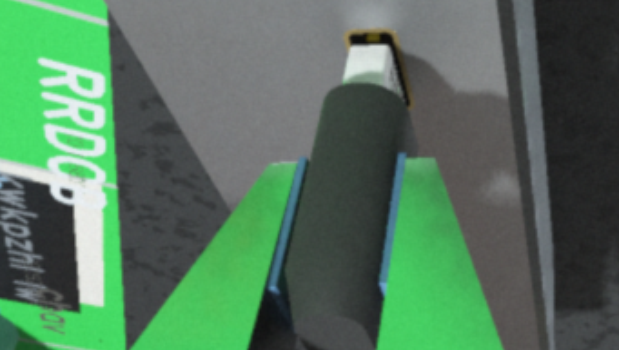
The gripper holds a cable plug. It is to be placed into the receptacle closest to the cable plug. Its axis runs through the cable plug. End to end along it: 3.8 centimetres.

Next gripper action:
It's lined up and straight, so slide it straight in.
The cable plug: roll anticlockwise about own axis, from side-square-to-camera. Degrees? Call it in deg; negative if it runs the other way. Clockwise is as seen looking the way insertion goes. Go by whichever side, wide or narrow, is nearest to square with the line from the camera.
+19
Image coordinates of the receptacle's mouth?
[380, 72]
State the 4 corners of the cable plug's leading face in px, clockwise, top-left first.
[349, 45], [389, 43], [408, 114], [372, 116]
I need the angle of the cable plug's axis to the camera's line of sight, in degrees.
45
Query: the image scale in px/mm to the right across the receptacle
7.8
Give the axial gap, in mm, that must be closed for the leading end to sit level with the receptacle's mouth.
1.5 mm
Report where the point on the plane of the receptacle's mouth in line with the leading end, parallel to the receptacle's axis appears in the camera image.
[381, 74]
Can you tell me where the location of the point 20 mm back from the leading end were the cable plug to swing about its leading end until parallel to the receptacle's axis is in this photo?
[359, 201]
